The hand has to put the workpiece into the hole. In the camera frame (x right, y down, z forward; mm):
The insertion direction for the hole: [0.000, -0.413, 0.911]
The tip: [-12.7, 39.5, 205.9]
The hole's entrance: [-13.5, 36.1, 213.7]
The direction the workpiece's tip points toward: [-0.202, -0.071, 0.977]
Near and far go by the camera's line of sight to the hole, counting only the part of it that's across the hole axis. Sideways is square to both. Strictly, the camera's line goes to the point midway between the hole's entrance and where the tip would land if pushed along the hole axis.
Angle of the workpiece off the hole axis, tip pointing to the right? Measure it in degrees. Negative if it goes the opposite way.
-9.5
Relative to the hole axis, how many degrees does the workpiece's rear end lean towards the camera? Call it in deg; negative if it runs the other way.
21.3
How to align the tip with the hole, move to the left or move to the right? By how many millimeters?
1 mm left
